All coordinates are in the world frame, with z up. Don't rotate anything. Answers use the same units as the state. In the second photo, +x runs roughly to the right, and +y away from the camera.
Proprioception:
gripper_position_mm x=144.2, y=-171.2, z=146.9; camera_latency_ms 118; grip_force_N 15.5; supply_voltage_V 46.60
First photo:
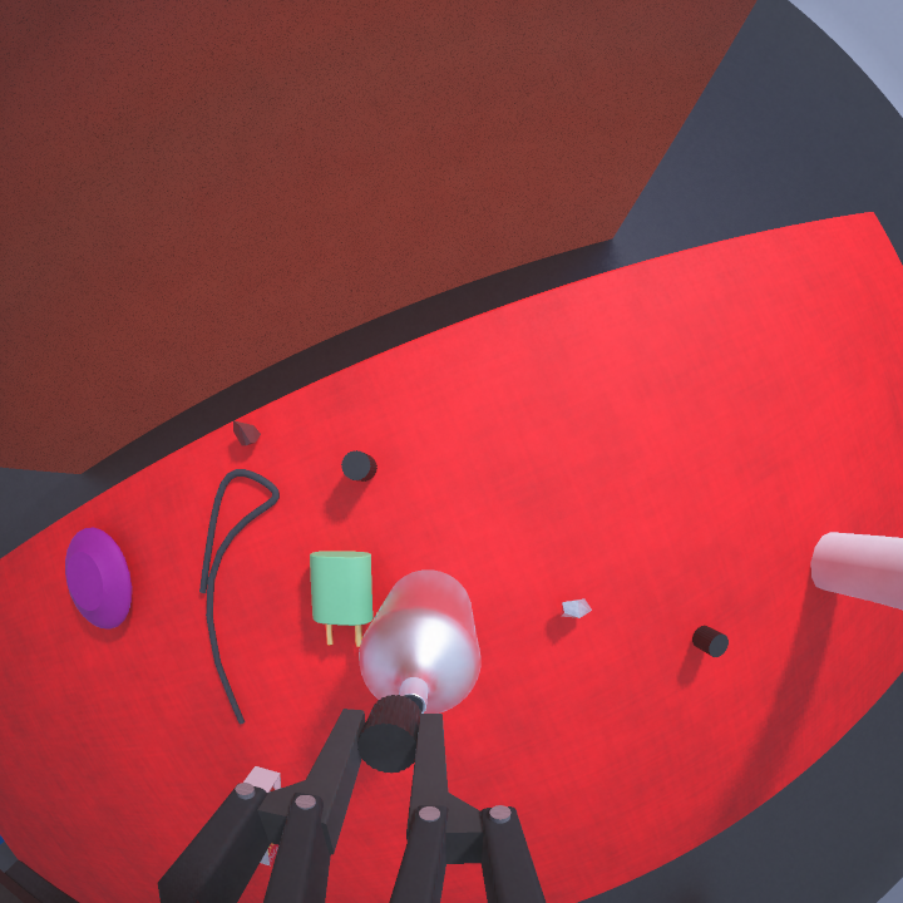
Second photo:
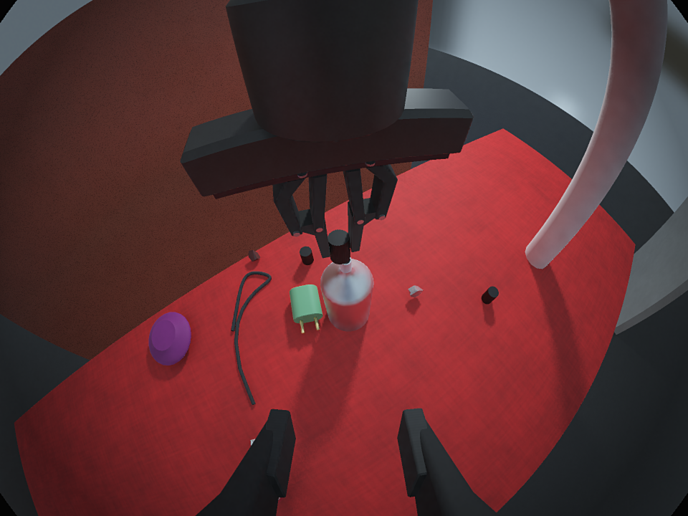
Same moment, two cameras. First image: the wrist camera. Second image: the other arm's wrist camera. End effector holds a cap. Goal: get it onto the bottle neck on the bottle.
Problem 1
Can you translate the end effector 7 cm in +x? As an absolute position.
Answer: x=214.2, y=-171.2, z=146.9

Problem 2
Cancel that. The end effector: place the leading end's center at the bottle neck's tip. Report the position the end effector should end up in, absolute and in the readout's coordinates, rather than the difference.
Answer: x=148.3, y=-169.8, z=139.2
